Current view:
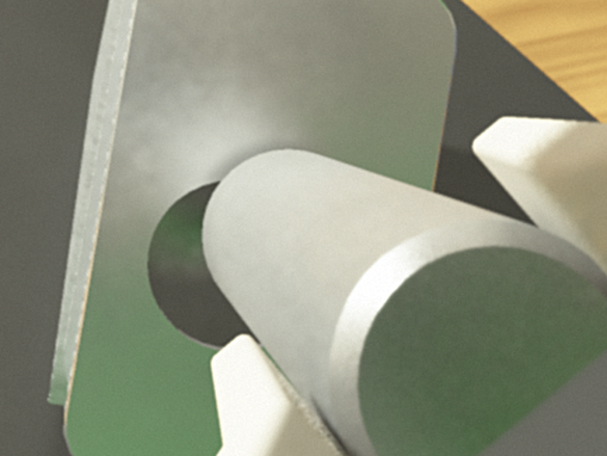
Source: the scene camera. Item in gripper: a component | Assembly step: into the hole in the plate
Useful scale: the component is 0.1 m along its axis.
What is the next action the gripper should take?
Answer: Shift the component 8 mm left and 6 mm down in the image. Then push it straight in.
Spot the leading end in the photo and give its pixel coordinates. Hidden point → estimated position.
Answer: [287, 235]
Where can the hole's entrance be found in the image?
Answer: [232, 265]
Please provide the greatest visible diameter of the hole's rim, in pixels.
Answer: 173 px
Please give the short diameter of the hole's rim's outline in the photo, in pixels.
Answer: 169 px
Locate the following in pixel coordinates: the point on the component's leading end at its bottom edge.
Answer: [288, 309]
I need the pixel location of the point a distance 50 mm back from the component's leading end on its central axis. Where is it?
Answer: [359, 287]
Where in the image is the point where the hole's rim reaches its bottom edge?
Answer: [233, 351]
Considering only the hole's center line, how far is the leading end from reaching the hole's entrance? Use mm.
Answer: Unclear when looking along the axis: probably 0 to 9 mm. A look from the side would help.
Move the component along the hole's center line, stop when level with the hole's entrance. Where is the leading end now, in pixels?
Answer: [282, 230]
